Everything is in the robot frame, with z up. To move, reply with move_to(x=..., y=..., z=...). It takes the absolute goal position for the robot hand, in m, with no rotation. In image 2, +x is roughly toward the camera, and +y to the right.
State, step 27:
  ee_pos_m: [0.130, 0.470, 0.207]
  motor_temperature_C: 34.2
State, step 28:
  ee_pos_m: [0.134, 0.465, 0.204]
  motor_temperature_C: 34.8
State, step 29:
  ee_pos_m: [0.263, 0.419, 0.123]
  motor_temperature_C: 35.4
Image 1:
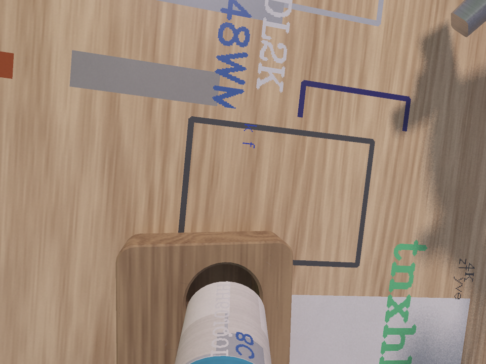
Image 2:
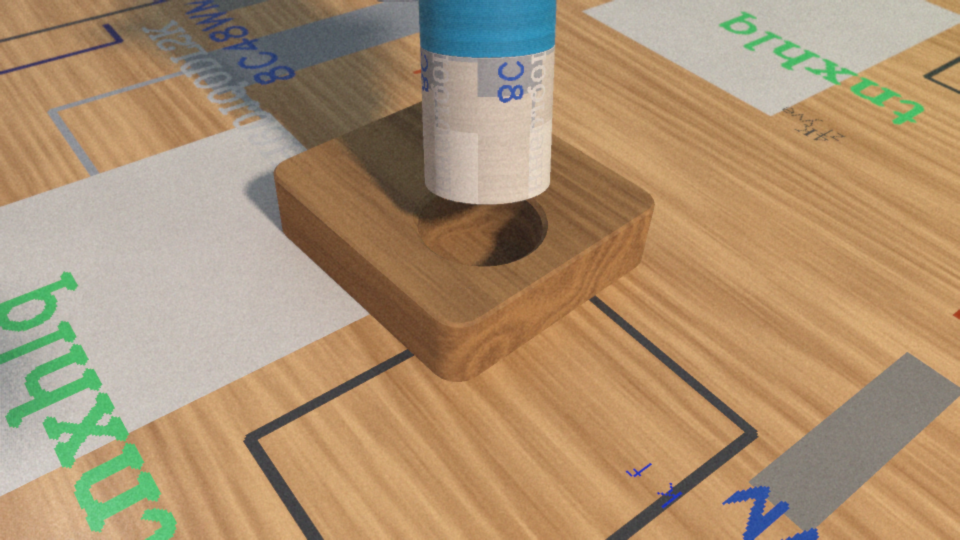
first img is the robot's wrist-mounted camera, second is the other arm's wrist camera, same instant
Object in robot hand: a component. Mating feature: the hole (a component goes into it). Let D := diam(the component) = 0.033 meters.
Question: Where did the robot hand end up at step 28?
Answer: [0.134, 0.465, 0.204]
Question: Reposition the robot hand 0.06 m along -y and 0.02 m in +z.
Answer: move_to(x=0.263, y=0.359, z=0.143)
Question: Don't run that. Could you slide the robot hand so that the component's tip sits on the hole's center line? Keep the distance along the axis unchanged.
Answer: move_to(x=0.263, y=0.418, z=0.123)
